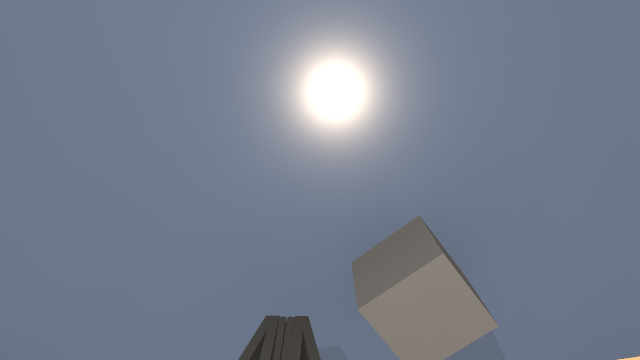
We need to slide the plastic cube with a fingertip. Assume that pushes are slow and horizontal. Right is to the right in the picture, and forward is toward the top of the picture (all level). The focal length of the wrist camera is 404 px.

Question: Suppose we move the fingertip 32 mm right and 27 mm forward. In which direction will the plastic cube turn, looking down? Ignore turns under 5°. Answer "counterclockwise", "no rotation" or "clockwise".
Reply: clockwise

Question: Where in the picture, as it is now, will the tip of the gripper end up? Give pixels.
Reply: (403, 247)

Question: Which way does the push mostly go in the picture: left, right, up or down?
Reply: right

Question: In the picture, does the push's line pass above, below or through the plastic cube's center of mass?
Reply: Above it

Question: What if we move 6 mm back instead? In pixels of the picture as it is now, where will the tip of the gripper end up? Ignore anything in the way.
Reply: (287, 351)
